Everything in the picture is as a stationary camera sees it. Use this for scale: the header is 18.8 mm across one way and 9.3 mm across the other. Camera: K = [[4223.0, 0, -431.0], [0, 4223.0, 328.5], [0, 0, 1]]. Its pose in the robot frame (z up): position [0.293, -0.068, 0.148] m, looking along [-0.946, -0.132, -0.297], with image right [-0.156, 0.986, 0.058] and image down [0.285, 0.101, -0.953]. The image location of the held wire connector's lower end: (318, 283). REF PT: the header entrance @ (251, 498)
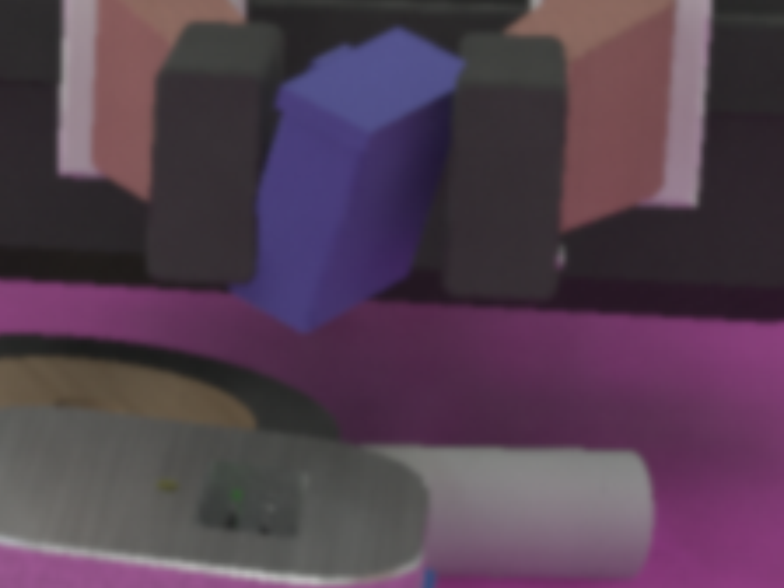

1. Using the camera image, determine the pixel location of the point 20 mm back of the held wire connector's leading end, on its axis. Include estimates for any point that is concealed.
(382, 87)

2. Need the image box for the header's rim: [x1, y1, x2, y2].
[190, 459, 309, 539]

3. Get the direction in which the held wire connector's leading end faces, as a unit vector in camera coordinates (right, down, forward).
[-0.18, 0.83, 0.52]

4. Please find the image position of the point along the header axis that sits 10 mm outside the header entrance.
(263, 391)

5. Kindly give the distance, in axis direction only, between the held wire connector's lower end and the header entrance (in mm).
19.8 mm

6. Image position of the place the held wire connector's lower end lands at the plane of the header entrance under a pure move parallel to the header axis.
(294, 495)

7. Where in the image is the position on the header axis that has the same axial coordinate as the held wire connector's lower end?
(275, 285)

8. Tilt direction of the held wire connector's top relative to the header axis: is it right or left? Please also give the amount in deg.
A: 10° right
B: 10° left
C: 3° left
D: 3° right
A

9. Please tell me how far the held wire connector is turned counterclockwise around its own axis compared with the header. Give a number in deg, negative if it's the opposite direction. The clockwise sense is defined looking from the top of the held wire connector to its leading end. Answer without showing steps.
-26

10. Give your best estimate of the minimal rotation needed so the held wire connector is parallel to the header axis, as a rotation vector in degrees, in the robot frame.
[9, -13, 0]

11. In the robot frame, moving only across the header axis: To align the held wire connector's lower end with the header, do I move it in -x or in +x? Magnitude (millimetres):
+x, 2.1 mm

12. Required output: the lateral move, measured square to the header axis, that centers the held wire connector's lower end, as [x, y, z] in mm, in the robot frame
[2.1, -3.8, 0.0]

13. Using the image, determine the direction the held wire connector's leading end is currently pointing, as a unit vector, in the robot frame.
[-0.23, -0.16, -0.96]

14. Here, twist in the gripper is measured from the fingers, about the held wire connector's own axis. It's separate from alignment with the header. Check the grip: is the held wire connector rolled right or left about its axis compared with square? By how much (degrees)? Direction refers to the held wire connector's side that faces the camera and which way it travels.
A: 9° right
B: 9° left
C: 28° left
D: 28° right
C

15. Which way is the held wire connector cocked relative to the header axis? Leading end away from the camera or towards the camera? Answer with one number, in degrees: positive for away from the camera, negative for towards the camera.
13

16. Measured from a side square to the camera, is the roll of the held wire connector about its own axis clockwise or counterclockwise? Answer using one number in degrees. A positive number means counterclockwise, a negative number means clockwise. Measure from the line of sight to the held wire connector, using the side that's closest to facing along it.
-23
